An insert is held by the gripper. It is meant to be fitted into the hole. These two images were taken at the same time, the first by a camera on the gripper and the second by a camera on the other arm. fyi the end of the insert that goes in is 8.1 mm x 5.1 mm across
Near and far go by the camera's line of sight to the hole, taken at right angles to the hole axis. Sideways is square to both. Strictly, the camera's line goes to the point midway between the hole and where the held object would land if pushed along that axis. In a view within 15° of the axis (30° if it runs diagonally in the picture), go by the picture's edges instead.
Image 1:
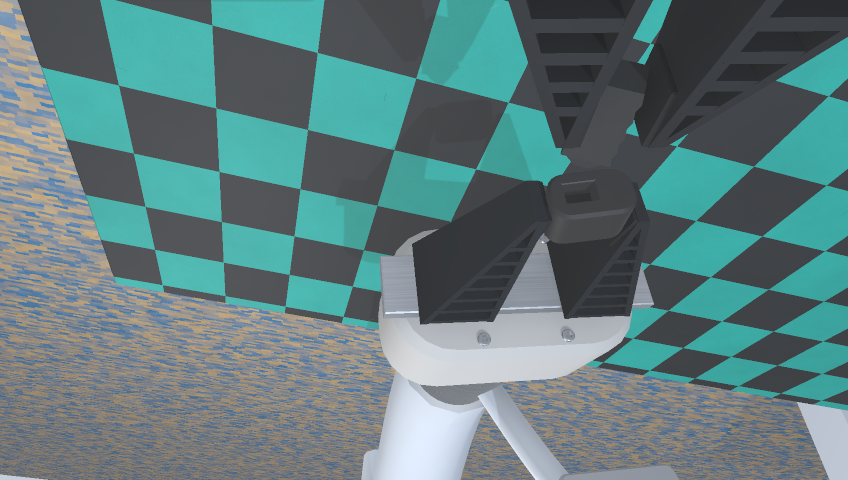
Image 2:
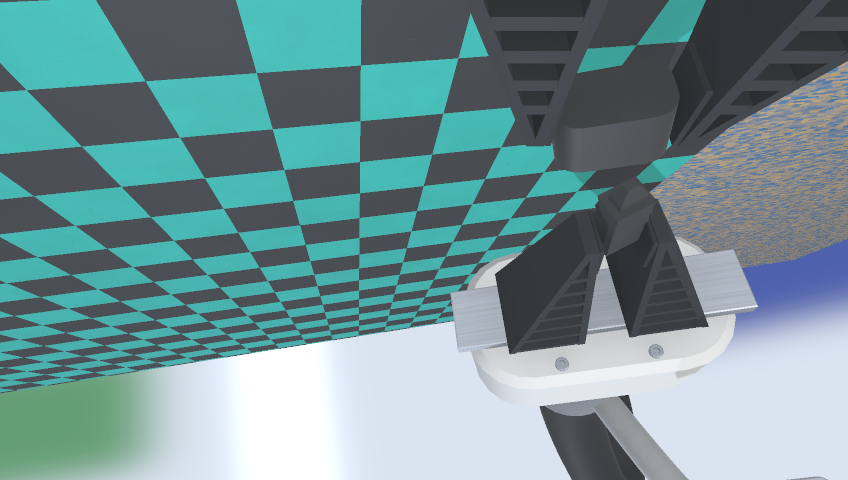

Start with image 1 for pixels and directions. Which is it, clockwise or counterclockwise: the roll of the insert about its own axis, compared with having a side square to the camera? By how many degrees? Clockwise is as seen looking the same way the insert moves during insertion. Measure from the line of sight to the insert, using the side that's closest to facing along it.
7.2° counterclockwise
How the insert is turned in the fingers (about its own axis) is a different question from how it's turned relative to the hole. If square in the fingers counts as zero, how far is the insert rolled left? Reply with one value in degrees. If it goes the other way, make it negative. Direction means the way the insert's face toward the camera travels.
+19.6
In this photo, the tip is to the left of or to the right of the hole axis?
Left
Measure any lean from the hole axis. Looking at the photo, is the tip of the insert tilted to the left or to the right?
To the left.
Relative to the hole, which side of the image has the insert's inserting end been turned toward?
Left
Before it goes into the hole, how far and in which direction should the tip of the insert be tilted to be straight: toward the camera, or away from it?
3.9° away from the camera
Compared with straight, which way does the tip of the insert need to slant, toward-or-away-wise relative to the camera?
Away from the camera
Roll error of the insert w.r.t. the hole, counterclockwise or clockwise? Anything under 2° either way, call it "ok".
Clockwise
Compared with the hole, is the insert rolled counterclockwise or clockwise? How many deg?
24.7° clockwise
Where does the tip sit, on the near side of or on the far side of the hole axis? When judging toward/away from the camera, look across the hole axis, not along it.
Near side
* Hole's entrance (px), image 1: [581, 191]
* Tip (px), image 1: [581, 163]
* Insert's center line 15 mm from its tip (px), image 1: [598, 122]
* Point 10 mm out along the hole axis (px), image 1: [588, 171]
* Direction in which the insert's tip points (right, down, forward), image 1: [0.00, 0.50, 0.87]
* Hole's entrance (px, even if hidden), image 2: [620, 140]
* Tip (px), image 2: [631, 185]
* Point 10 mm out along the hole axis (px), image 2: [617, 166]
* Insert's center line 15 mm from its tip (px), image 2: [621, 214]
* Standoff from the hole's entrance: 16.9 mm
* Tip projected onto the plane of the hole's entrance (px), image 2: [639, 143]
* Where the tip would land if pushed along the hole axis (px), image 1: [568, 198]
